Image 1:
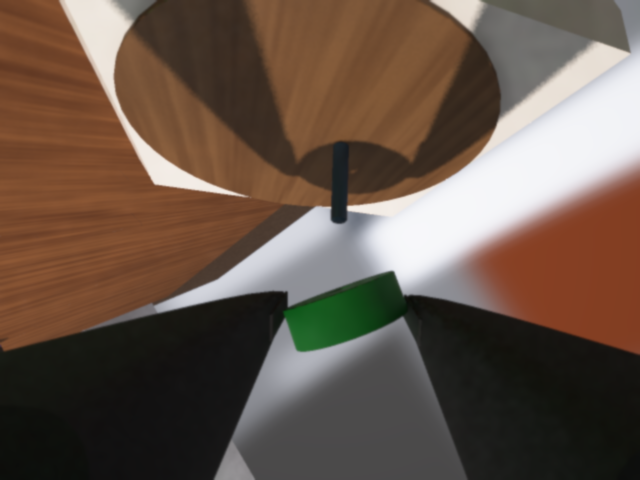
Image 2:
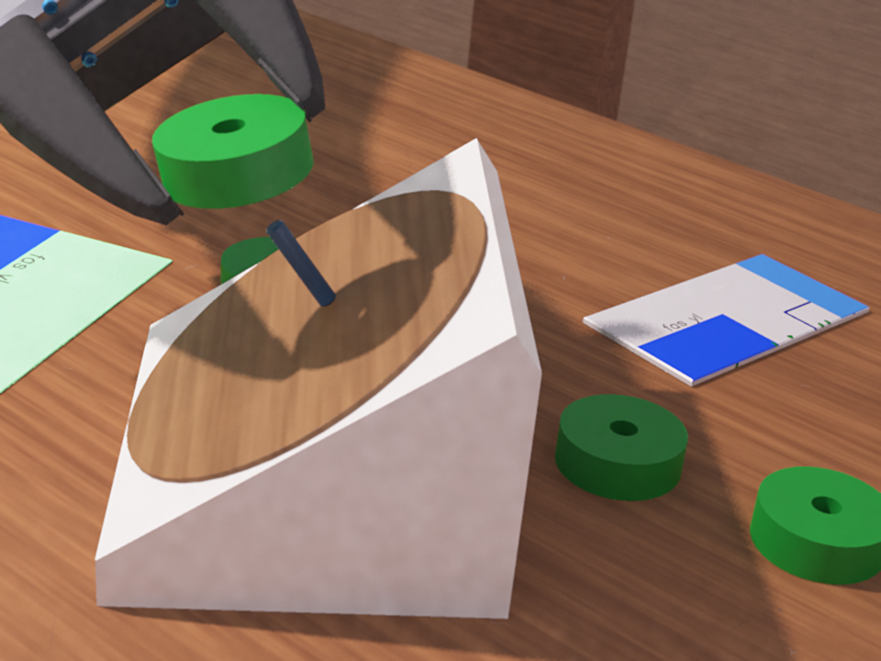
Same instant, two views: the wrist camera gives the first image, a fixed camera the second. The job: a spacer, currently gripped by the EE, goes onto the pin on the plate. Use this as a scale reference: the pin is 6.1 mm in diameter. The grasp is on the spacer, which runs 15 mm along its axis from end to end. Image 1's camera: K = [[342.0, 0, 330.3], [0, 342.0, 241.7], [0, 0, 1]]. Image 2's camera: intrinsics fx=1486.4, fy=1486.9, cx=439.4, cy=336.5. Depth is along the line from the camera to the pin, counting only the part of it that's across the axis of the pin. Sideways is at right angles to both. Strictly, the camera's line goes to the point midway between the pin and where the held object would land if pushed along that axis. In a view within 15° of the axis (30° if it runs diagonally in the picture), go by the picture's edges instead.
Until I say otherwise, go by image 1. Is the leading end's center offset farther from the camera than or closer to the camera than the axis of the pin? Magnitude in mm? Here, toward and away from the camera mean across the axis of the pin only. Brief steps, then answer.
Image 1: leading end at (338, 289), pin at (338, 221)
Image 2: leading end at (239, 173), pin at (273, 224)
Let g be the gap along the axis, d the offset away from image 1's camera, and s the offset to the right in image 1
s ≈ 0.6 mm
In image 1 it looks 25.1 mm out along the axis: 0.95 g + 0.32 d = 25.1
In image 2 it looks 17.5 mm out along the axis: 0.94 g - 0.33 d = 17.5
Solving: g = 22.6 mm, d = 11.3 mm
Answer: 11.3 mm farther

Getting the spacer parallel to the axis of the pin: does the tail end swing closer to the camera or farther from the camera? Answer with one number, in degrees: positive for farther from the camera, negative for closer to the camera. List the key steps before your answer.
If it were straight, the spacer would be seen about 83° from end-on
It's seen about 92° from end-on
Its tail end leans 92 - 83 = 9° farther from the camera, so its leading end points closer to the camera
Answer: -9

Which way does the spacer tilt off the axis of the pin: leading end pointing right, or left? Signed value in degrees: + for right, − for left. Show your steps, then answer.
Leading end at (338, 289)
10 mm back along its center line: (347, 315)
If it were straight, that would be at (337, 317)
The difference has a component of 9.9 px right
At about 2.73 px/mm, that's 9.9 / 2.73 = 3.6 mm
Its tail end leans asin(3.6 / 10) = 21° that way, so its leading end points left
Answer: -21
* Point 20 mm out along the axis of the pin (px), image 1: (337, 277)
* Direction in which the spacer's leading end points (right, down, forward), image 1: [-0.34, -0.94, 0.09]
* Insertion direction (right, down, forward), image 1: [0.03, -0.97, 0.26]
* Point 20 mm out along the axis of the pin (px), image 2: (235, 172)
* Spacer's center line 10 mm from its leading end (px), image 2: (232, 141)
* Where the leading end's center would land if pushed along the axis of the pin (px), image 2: (283, 234)
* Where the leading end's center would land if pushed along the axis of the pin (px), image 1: (340, 231)

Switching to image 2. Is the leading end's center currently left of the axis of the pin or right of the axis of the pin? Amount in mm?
0.8 mm right

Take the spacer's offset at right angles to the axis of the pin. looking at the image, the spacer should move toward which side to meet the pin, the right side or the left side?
the left side
